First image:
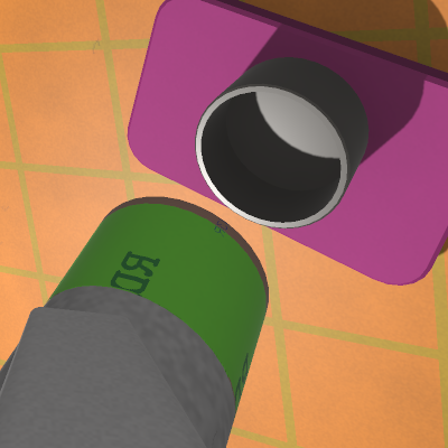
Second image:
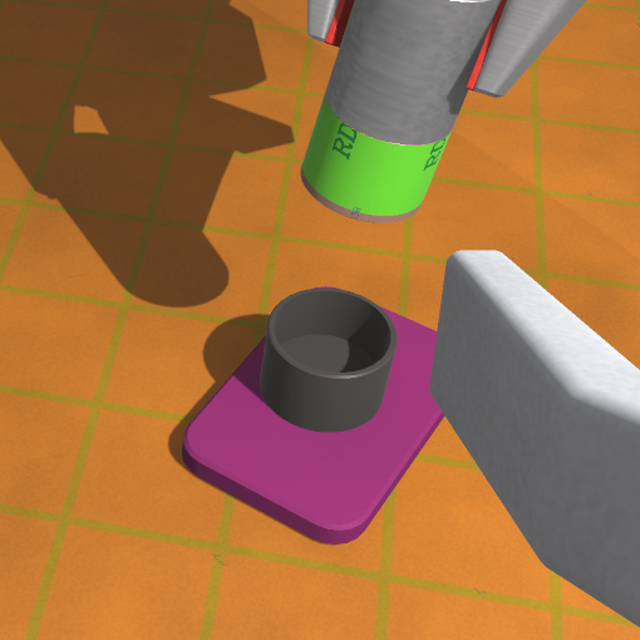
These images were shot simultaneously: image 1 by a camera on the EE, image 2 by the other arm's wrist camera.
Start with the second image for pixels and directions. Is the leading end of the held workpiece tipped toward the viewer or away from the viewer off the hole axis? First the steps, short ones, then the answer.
Leading end at (360, 185)
30 mm back along its center line: (406, 60)
If it were straight, that would be at (385, 63)
The difference has a component of 7.1 px away from the viewer
At about 2.86 px/mm, that's 7.1 / 2.86 = 2.5 mm
Its tail end leans asin(2.5 / 30) = 5° that way, so its leading end points toward the viewer
Answer: toward
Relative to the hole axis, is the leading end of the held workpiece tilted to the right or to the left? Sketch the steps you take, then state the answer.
Leading end at (360, 185)
30 mm back along its center line: (406, 60)
If it were straight, that would be at (385, 63)
The difference has a component of 20.5 px to the right
At about 5.3 px/mm, that's 20.5 / 5.3 = 3.9 mm
Its tail end leans asin(3.9 / 30) = 7° that way, so its leading end points to the left
Answer: left
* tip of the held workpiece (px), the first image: (177, 271)
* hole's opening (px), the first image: (267, 158)
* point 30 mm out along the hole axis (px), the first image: (211, 230)
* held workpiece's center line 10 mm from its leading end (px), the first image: (154, 320)
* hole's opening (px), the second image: (332, 330)
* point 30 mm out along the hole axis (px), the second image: (351, 233)
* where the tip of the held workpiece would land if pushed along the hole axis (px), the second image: (331, 330)
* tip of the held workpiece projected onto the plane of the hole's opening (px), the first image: (266, 157)
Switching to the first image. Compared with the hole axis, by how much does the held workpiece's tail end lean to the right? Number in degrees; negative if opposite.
+6
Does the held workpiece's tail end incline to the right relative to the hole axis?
yes
